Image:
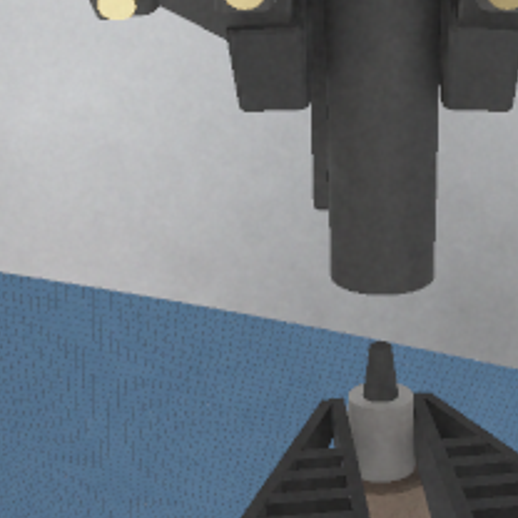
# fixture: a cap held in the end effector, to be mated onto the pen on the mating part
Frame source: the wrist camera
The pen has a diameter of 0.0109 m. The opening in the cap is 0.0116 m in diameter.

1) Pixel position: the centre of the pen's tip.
(380, 345)

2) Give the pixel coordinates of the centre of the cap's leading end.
(382, 277)

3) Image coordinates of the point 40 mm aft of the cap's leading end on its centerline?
(383, 9)

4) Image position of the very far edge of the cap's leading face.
(382, 260)

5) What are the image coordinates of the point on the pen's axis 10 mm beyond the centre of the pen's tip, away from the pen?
(380, 279)

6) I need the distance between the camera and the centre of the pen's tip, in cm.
11.7 cm

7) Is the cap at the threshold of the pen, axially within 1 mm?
no

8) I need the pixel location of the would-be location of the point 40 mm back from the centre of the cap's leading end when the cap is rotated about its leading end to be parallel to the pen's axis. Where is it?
(381, 9)

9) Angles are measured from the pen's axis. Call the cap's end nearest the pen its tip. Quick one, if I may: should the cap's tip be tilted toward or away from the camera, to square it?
Toward

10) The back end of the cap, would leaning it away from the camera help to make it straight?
Yes

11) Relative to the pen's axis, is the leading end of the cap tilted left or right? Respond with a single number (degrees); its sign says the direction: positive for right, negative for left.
-0.3

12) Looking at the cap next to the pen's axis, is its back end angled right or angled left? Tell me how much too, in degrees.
right, 0.3°

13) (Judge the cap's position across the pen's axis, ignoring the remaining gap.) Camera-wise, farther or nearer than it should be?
Farther

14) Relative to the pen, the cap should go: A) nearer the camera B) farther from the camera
A

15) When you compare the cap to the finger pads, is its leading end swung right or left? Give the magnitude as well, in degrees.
0.0°
